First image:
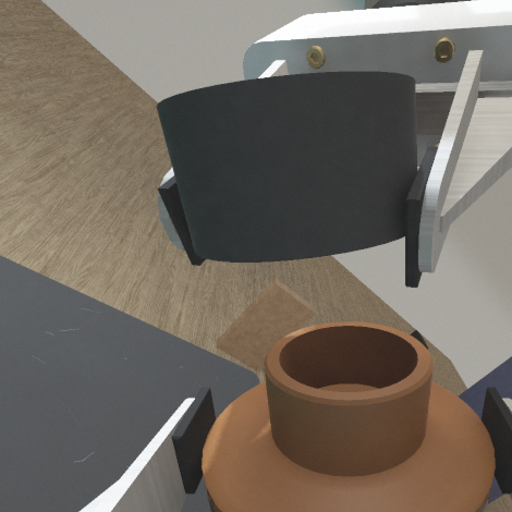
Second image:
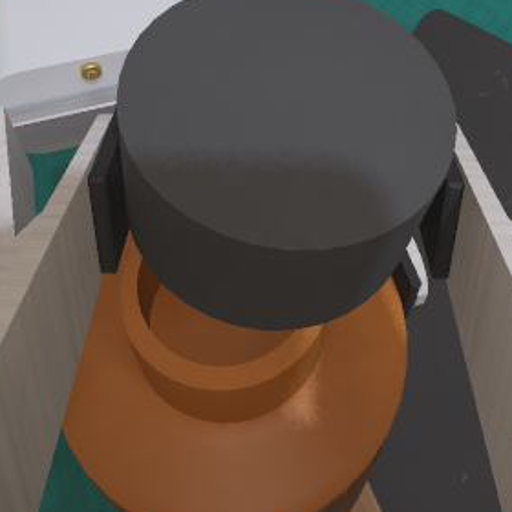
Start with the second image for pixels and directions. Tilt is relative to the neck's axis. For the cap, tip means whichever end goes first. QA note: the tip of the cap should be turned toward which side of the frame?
Right
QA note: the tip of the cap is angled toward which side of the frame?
Left
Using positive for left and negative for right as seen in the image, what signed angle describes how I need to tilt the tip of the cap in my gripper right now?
-6°
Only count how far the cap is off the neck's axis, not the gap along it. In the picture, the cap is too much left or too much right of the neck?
Too much right
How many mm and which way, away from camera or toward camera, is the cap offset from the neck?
1 mm away from the camera.
